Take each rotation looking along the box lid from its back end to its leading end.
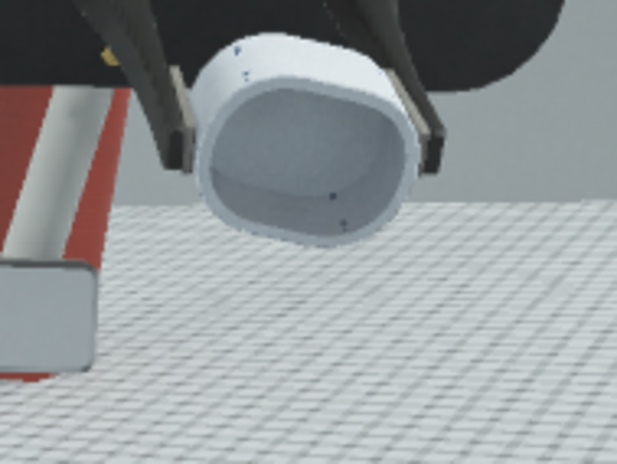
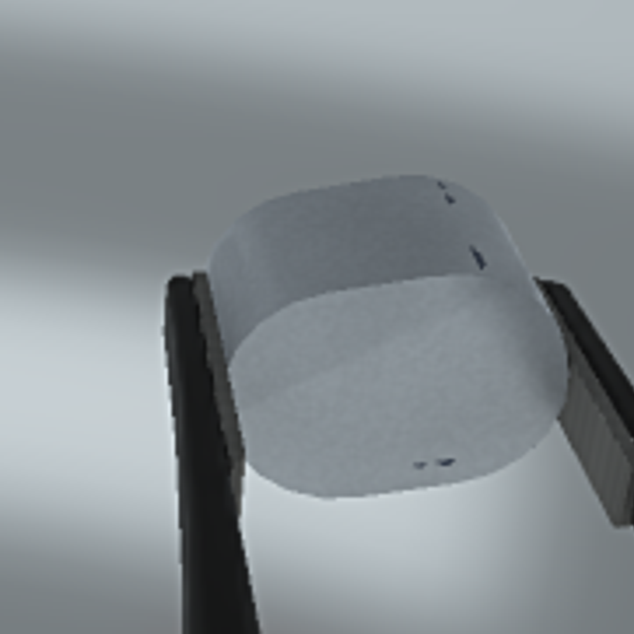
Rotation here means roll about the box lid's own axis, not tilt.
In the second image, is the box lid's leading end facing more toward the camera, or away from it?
Away
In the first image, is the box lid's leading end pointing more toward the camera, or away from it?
Toward
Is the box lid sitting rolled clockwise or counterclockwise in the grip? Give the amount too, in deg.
Counterclockwise, 12 degrees
